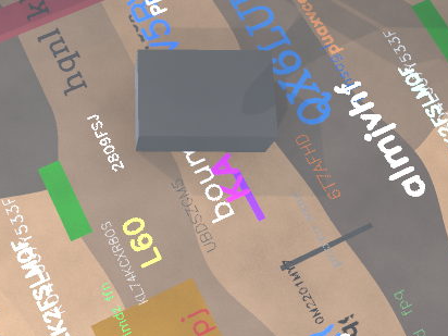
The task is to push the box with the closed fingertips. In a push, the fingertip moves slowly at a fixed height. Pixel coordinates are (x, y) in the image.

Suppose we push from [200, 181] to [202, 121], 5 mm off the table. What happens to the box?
It slides along with almost no turn.
